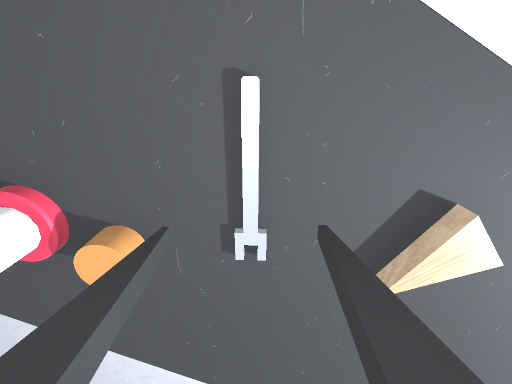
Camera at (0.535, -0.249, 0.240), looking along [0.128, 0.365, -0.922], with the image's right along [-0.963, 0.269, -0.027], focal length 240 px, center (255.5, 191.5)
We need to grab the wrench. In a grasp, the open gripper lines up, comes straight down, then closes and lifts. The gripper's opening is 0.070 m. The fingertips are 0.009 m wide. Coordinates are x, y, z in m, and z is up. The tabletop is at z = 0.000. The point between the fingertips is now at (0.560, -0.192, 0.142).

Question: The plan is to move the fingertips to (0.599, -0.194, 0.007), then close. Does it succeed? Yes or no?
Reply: No

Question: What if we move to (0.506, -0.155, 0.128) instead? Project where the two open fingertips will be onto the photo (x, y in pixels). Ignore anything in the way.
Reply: (294, 252) and (422, 251)

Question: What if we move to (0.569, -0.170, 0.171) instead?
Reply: (148, 320) and (320, 320)

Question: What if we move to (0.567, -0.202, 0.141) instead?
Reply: (150, 216) and (299, 215)

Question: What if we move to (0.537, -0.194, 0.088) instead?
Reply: (229, 178) and (334, 176)
